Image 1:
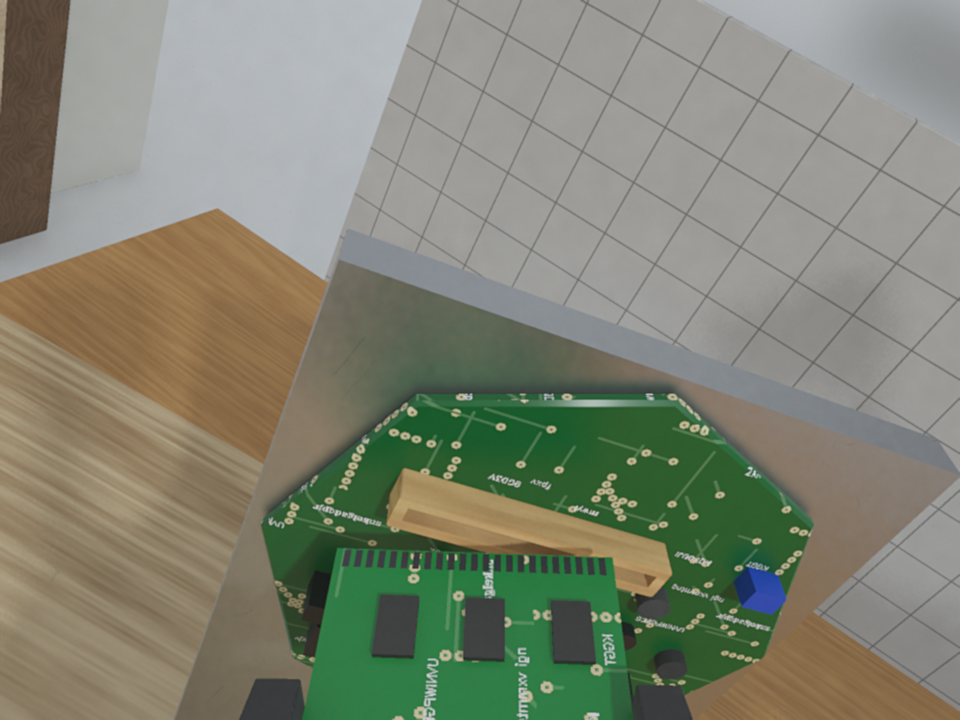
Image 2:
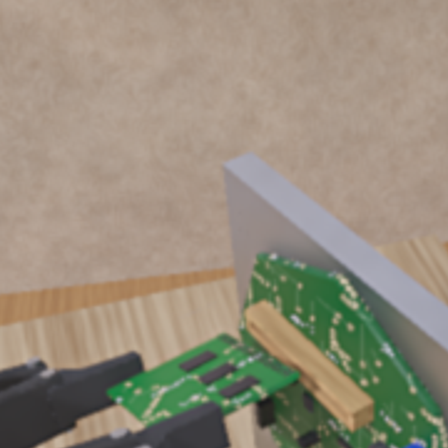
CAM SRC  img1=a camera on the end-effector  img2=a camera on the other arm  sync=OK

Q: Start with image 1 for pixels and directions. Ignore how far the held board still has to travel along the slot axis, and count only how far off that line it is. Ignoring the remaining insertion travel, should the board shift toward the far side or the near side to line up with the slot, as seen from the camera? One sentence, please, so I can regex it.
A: It should shift toward the far side.
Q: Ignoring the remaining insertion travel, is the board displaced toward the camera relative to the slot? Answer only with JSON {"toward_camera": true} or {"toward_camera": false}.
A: {"toward_camera": true}
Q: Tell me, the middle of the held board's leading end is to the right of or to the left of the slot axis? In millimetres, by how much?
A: 10.5 mm left
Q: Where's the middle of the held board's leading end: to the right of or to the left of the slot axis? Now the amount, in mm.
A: 10.5 mm left
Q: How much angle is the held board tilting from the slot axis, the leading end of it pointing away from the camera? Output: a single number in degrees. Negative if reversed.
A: -1
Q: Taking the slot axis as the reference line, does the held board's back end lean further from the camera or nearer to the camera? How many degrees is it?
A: 1° further
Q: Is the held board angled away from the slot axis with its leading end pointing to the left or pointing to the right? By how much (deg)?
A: 2° right
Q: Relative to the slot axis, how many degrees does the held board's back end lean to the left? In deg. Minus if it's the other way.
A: 2
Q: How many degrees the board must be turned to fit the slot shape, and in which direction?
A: 22° clockwise
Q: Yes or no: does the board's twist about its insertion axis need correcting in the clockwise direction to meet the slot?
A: Yes
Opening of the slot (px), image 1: [533, 549]
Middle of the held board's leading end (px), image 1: [474, 554]
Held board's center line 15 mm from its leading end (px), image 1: [471, 630]
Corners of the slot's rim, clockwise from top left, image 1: [408, 508], [657, 577], [647, 587], [401, 520]
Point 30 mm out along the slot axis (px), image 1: [544, 704]
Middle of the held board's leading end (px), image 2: [260, 352]
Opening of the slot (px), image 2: [296, 367]
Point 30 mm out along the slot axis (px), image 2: [208, 413]
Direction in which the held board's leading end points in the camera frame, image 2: [0.84, -0.46, 0.30]
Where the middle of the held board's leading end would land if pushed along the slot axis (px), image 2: [274, 345]
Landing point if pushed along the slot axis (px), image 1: [474, 533]
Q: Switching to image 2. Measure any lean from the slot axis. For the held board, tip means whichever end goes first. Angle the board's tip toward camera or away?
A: away
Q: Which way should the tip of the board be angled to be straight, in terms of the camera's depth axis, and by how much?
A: Away from the camera, 2°
